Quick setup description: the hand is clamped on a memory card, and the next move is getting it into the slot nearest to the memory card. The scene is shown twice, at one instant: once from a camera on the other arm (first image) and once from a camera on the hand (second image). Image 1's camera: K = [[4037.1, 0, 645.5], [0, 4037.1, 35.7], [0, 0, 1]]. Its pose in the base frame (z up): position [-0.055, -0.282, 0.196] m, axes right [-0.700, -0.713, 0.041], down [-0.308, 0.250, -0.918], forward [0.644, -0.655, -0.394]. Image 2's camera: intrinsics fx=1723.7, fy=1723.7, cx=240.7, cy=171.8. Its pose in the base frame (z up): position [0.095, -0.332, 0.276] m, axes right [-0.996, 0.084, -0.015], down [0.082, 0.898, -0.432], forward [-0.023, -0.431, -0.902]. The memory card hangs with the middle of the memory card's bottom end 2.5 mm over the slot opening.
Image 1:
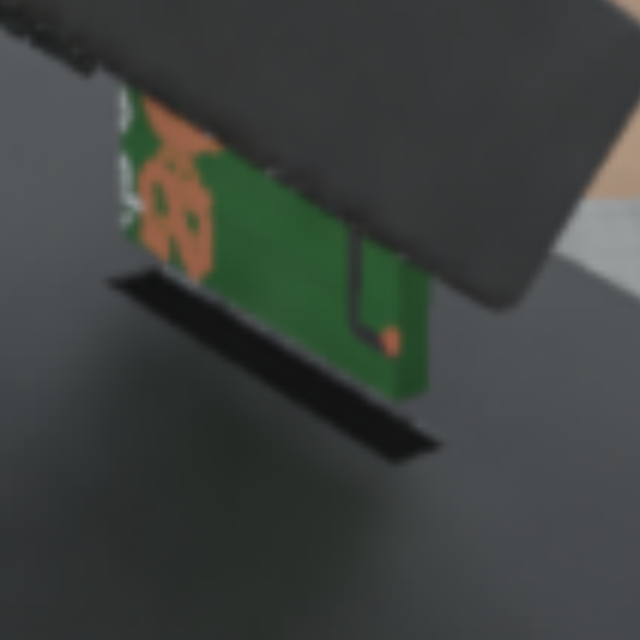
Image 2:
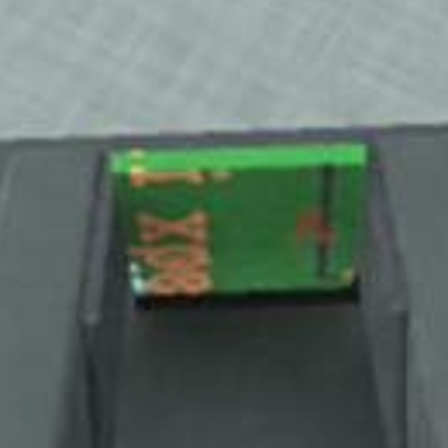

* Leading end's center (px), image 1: (270, 313)
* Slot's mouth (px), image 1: (271, 359)
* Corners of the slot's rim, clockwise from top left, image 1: (107, 281), (159, 265), (448, 443), (395, 463)
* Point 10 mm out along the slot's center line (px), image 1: (272, 189)
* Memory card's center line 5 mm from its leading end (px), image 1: (270, 228)
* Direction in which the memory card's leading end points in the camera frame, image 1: [-0.04, 0.92, 0.40]
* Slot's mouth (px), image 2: (248, 292)
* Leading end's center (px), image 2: (243, 282)
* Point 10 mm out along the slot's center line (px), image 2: (247, 258)
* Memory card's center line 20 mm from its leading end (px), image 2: (241, 209)
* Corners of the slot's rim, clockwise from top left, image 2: (135, 282), (359, 274), (361, 302), (136, 310)
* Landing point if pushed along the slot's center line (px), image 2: (243, 290)
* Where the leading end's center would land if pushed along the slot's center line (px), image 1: (270, 355)
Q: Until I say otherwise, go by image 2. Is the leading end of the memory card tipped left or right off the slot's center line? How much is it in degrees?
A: 0.0°
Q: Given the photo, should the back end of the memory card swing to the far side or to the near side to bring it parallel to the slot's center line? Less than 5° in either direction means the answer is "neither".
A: neither
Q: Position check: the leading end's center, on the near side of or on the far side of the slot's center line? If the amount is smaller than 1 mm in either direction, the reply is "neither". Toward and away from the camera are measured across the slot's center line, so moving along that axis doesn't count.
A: neither
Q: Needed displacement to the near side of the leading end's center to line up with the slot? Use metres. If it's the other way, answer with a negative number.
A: 0.0003
